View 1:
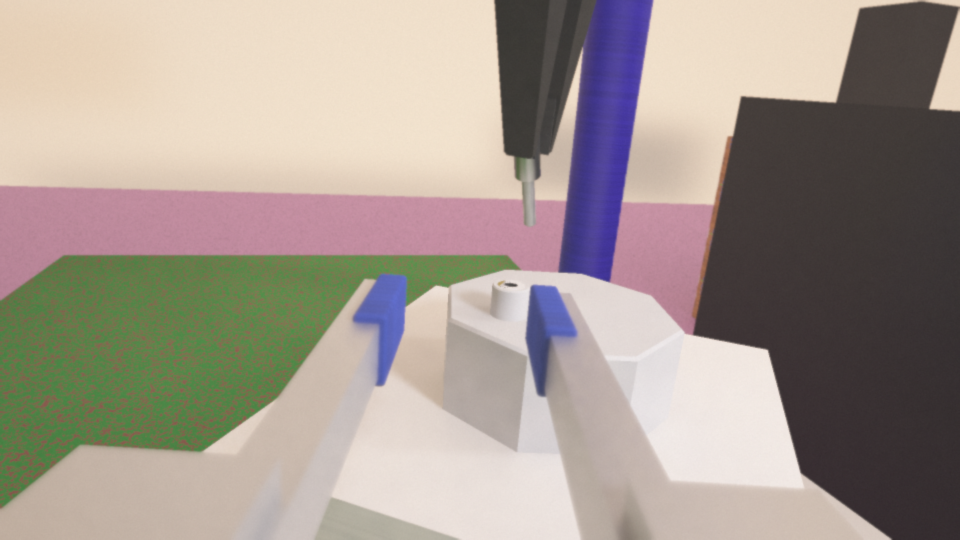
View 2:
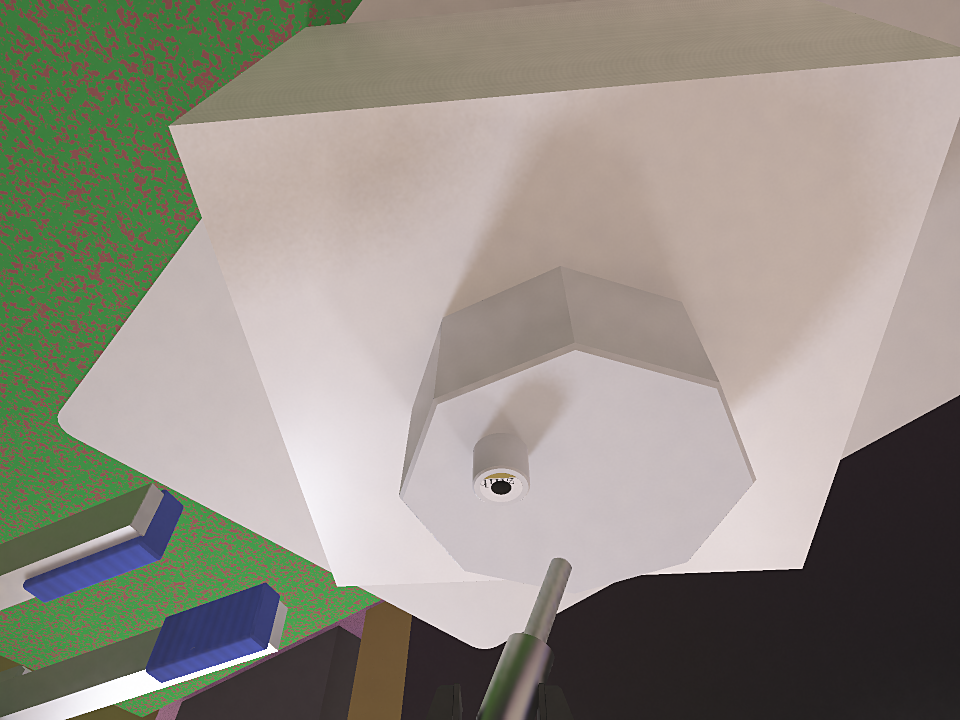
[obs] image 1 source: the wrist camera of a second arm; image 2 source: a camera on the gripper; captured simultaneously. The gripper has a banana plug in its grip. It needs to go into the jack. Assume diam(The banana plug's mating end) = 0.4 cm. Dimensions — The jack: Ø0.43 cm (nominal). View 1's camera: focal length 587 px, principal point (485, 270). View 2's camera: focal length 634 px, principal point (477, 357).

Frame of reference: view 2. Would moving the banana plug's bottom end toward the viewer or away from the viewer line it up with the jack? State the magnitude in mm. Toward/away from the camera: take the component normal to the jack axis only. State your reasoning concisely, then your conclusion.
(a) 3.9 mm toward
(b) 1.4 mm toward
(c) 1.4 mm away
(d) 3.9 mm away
View 2: tip at (562, 562), jack at (501, 487)
View 1: tip at (529, 224), jack at (511, 285)
Let g be the gap along the axis, d the offset away from view 2's camera, and s the offset to the right in view 2
s ≈ 11.0 mm
In view 2 it looks 13.8 mm out along the axis: 0.74 g + 0.67 d - 0.04 s = 13.8
In view 1 it looks 4.2 mm across the axis (right is positive): 0.97 d + 0.26 s = 4.2
Solving: g = 18.0 mm, d = 1.4 mm
Answer: b

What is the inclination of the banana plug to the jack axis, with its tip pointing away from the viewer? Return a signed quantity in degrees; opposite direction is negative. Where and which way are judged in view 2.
2

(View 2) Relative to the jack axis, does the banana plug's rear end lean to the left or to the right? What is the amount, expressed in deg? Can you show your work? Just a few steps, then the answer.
Tip at (562, 562)
20 mm back along its center line: (526, 660)
If it were straight, that would be at (573, 669)
The difference has a component of 46.3 px to the left
At about 6.26 px/mm, that's 46.3 / 6.26 = 7.4 mm
Its rear end leans asin(7.4 / 20) = 22° that way, so its tip points to the right
Answer: left, 22°

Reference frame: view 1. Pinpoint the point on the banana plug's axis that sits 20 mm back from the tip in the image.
(527, 169)

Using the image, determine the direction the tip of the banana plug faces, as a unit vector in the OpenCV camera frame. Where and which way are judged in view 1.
[0.08, 0.79, 0.61]

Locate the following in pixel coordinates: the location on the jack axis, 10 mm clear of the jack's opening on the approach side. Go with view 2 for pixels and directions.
(501, 526)

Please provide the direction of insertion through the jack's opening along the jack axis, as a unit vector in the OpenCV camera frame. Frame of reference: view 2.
[0.02, -0.59, 0.81]

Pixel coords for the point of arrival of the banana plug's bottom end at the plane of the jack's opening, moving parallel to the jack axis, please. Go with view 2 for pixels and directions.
(554, 489)

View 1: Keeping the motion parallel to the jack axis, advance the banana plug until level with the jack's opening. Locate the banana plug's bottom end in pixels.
(524, 276)

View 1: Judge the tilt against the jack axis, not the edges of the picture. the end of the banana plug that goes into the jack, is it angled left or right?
right

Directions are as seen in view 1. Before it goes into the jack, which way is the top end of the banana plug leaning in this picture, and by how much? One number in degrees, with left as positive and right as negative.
7°

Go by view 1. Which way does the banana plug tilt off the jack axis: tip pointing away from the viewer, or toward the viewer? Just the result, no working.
away

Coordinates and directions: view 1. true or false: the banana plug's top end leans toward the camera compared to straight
true
